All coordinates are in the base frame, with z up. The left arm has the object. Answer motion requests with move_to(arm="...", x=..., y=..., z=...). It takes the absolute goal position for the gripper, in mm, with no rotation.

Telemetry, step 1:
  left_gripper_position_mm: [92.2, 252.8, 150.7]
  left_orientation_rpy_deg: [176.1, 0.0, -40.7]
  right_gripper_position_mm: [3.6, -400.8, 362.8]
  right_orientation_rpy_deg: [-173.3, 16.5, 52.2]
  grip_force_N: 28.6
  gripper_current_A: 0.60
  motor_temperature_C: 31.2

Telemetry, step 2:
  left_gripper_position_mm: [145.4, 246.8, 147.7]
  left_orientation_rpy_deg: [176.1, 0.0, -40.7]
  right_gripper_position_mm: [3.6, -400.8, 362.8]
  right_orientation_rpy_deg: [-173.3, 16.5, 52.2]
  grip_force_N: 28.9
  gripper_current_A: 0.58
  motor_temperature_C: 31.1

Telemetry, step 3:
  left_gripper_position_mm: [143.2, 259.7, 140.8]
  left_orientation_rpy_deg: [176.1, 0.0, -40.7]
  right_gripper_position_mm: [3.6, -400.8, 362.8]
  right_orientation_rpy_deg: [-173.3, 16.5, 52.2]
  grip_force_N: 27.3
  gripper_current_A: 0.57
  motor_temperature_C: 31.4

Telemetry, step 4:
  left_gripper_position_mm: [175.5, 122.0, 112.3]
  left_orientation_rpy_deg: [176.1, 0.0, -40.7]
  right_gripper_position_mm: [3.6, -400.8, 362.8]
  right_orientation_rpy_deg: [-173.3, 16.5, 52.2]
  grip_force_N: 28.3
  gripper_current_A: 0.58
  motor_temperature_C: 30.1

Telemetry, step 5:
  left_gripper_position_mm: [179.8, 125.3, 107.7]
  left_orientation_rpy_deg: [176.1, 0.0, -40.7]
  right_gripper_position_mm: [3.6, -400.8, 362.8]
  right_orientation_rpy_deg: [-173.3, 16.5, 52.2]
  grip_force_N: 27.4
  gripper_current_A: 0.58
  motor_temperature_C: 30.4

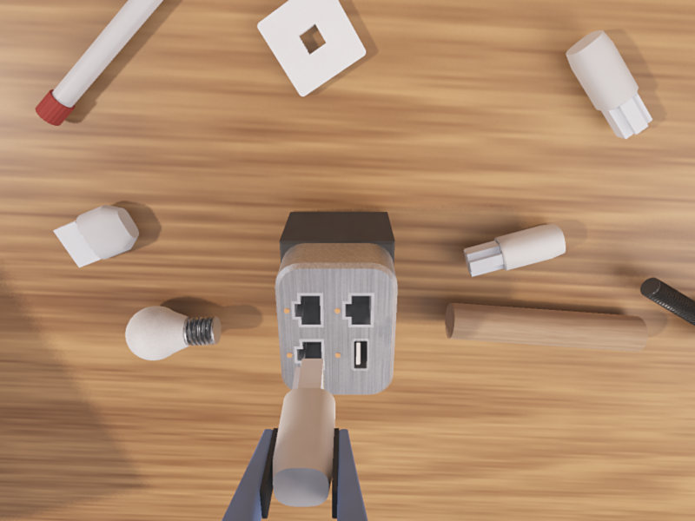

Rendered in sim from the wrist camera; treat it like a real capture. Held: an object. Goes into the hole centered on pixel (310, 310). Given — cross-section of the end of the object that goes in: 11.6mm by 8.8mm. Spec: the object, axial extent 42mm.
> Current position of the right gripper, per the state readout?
[3.6, -400.8, 362.8]

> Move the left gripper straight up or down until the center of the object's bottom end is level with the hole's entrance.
move_to(arm="left", x=179.8, y=125.3, z=83.9)

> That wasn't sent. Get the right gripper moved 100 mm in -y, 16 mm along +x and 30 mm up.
move_to(arm="right", x=19.6, y=-500.8, z=392.8)
